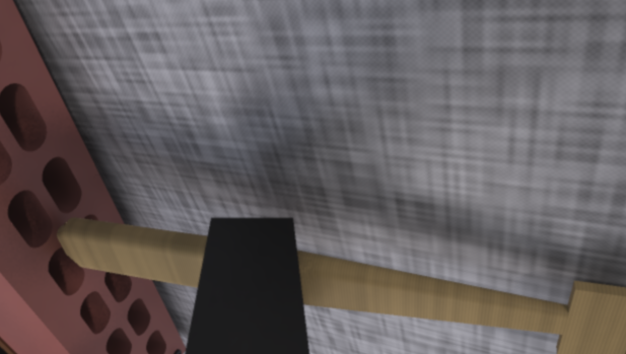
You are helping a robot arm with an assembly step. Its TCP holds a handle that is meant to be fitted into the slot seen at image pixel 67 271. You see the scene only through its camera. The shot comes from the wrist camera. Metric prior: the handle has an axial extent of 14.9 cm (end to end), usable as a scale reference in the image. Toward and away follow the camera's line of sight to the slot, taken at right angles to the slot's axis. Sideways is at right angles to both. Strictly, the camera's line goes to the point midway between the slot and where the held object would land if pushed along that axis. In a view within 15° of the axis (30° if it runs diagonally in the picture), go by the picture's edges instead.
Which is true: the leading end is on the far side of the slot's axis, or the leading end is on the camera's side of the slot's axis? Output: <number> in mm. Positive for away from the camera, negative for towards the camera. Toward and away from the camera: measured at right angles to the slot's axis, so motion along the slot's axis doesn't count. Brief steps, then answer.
Leading end at [66, 240], slot at [67, 271]
Gap along the axis ≈ 0.7 mm
Pushed straight in, it lands at [64, 239]
Its miss has a component of 16.4 px towards the camera
Scale that way ≈ 2.53 px/mm
Offset = 16.4 / 2.53 = 6.5 mm
Answer: -6.5
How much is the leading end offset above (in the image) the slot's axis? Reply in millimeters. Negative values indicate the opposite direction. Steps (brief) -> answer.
Leading end at [66, 240], slot at [67, 271]
Gap along the axis ≈ 0.7 mm
Pushed straight in, it lands at [64, 239]
Its miss has a component of 28.5 px up in the image
Scale that way ≈ 4.05 px/mm
Offset = 28.5 / 4.05 = 7.0 mm
Answer: 7.0
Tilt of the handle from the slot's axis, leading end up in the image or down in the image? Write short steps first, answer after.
Leading end at [66, 240]
50 mm back along its center line: [247, 269]
If it were straight, that would be at [239, 305]
The difference has a component of 35.9 px up in the image
At about 4.67 px/mm, that's 35.9 / 4.67 = 7.7 mm
Its tail end leans asin(7.7 / 50) = 9° that way, so its leading end points down in the image
Answer: Down
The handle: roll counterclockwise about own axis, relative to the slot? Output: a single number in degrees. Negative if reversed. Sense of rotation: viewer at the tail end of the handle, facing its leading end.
-8
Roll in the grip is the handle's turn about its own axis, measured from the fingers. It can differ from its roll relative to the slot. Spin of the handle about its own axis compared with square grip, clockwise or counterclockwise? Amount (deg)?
7° counterclockwise
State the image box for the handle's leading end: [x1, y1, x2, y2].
[57, 225, 75, 255]
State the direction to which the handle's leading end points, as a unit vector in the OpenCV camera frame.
[-0.93, -0.08, 0.36]
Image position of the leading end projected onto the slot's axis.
[69, 272]
